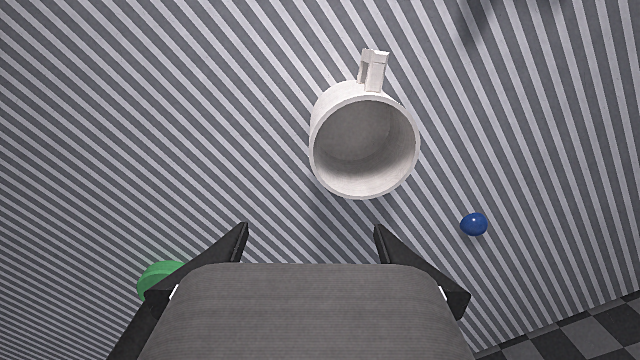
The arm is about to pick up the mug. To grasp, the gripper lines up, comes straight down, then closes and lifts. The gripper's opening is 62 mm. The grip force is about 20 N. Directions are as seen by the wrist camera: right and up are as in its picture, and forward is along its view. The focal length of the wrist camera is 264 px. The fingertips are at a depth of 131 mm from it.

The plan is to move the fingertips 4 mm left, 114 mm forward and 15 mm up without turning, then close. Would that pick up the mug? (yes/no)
no
